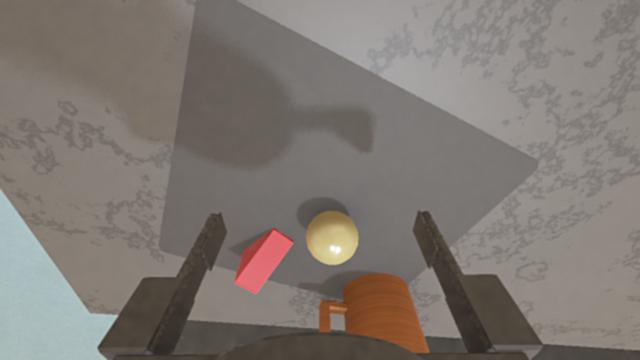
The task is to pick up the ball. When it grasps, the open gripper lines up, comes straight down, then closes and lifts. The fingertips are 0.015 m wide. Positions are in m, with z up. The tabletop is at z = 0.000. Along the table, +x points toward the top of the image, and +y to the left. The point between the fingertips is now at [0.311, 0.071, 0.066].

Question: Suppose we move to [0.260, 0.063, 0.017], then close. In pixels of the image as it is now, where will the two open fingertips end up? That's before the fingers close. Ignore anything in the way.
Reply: [265, 225] and [392, 224]

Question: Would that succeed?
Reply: Yes

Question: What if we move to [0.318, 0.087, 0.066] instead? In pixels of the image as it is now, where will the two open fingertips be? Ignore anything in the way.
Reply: [191, 211] and [387, 209]

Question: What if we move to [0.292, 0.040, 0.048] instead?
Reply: [285, 223] and [446, 221]

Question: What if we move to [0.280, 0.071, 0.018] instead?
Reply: [252, 207] and [387, 206]

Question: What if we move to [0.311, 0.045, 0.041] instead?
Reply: [277, 194] and [443, 193]

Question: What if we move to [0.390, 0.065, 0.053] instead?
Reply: [205, 61] and [458, 57]

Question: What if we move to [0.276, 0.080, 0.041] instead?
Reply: [233, 232] and [380, 231]

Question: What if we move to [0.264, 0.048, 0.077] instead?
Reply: [270, 290] and [440, 289]

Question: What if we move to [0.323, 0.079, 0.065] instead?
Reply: [202, 204] and [403, 202]
